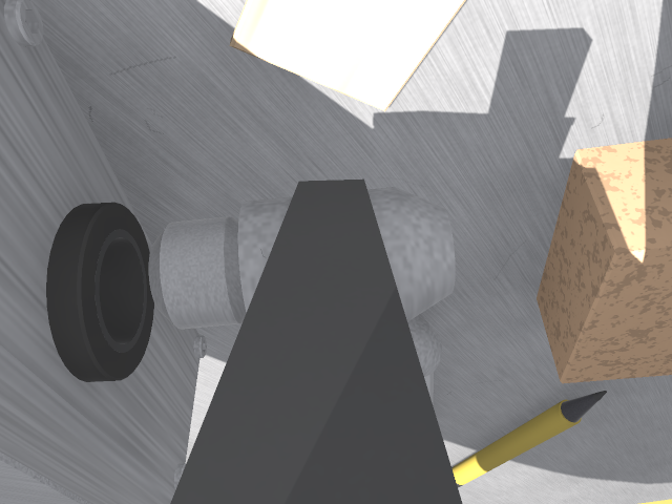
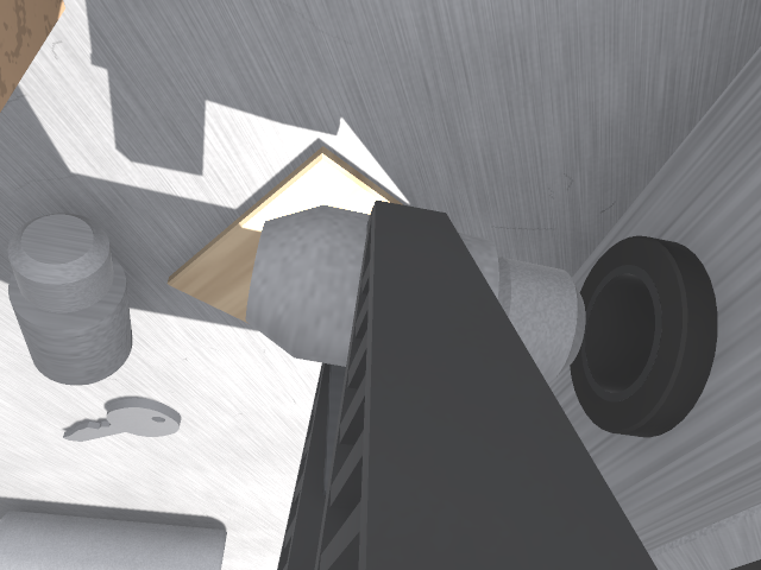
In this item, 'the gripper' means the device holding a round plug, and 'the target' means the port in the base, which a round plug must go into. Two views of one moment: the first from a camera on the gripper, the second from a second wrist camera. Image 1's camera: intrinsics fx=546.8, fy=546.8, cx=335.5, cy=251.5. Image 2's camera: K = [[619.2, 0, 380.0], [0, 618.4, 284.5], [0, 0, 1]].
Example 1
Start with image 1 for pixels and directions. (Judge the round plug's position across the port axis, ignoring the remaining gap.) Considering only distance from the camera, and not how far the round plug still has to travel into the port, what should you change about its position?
Move it farther from the camera
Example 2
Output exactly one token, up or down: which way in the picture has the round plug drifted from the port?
up
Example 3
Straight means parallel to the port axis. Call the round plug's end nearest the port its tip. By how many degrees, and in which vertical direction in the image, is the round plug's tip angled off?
3° down
